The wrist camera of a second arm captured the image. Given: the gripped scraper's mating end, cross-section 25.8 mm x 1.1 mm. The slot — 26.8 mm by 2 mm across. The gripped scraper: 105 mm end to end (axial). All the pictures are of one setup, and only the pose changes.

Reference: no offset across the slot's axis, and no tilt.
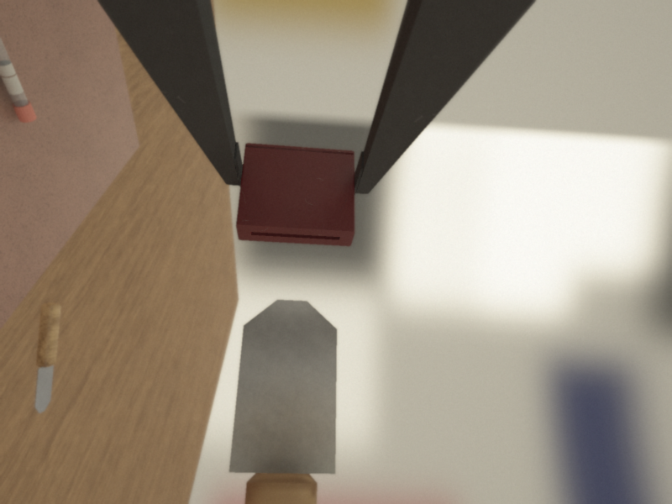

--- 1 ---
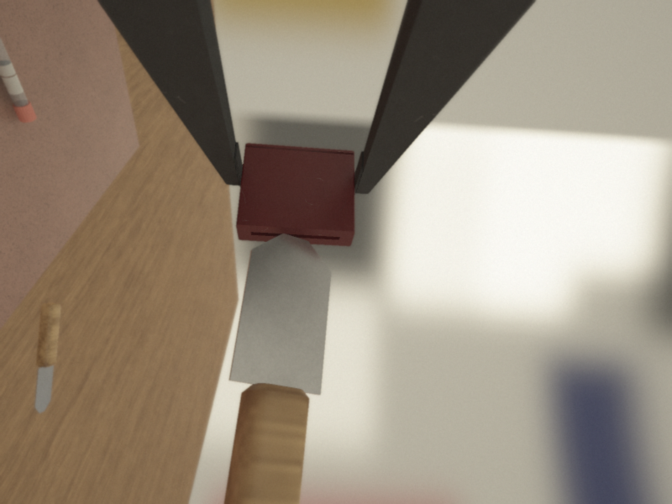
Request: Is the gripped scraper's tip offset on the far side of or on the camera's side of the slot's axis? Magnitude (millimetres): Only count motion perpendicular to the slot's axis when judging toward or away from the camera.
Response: Far side, 0.3 mm
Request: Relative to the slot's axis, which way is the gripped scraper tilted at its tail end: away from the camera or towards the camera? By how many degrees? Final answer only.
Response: 0 degrees
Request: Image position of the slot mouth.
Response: (295, 236)
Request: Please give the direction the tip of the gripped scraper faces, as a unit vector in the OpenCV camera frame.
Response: [0.08, -0.90, 0.43]

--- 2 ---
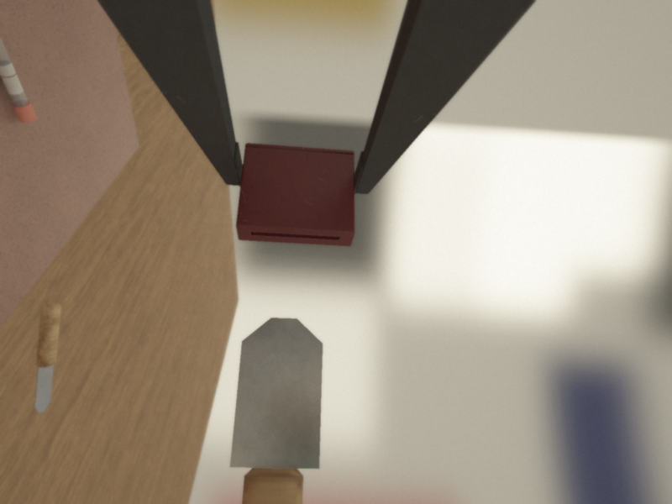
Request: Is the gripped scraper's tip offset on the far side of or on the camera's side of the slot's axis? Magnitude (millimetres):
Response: Far side, 21.5 mm
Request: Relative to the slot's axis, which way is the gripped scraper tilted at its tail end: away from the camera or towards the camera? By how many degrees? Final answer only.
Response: Away, 3 degrees
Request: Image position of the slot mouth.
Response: (295, 236)
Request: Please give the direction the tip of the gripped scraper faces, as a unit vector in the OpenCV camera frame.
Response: [0.02, -0.93, 0.38]

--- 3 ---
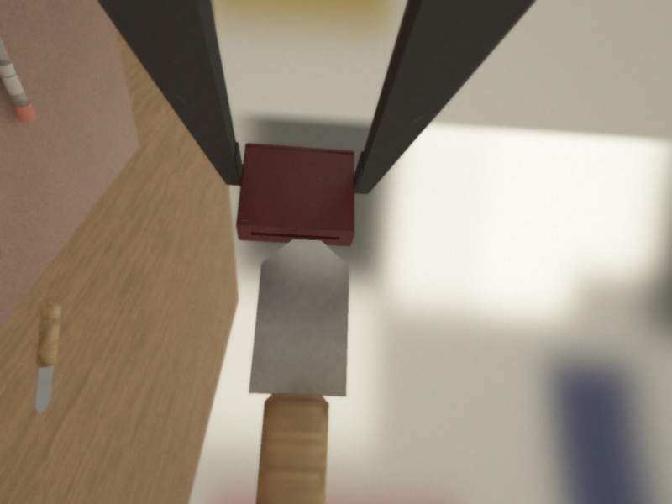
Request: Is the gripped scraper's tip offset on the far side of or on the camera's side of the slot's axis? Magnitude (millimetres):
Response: Camera's side, 1.1 mm
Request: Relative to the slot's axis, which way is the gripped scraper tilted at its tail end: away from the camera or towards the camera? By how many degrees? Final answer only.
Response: Away, 4 degrees
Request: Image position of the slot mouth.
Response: (295, 236)
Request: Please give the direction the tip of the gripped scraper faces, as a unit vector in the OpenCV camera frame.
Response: [0.03, -0.93, 0.36]

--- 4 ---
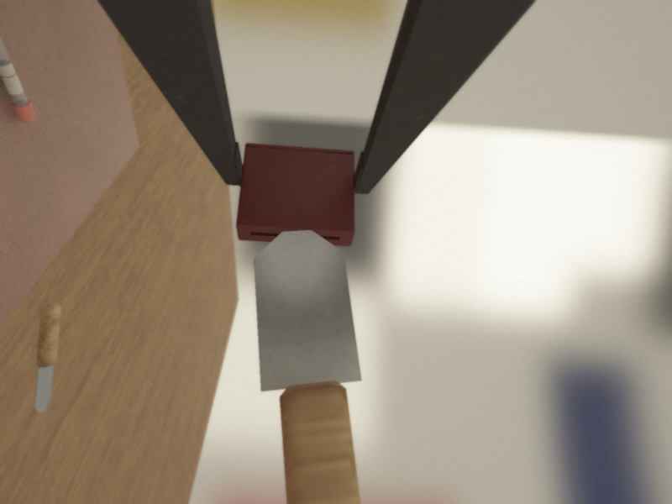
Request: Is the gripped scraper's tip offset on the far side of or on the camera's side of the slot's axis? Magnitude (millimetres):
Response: Camera's side, 4.5 mm
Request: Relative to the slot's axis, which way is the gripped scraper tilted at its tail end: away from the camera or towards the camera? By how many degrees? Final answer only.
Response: 0 degrees
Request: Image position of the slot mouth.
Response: (295, 236)
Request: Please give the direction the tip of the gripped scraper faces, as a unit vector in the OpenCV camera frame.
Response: [-0.12, -0.91, 0.41]

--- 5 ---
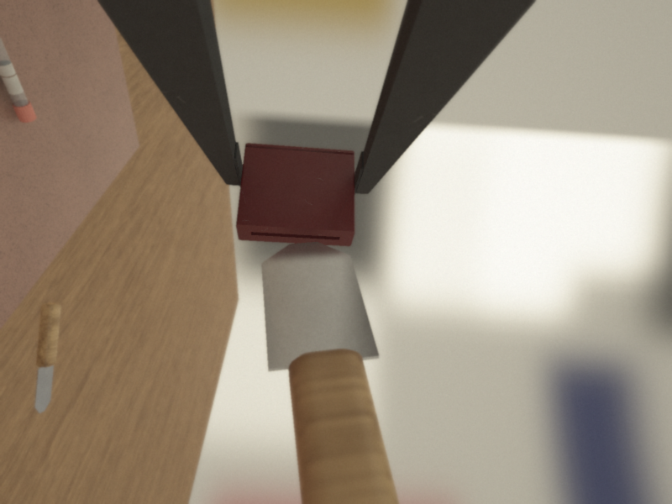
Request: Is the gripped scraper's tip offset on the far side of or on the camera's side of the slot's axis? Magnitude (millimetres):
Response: Far side, 0.2 mm
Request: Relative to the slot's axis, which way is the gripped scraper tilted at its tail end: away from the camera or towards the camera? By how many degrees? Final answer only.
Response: Towards, 26 degrees
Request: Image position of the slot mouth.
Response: (295, 236)
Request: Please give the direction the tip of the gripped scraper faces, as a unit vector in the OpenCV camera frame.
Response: [-0.16, -0.63, 0.76]
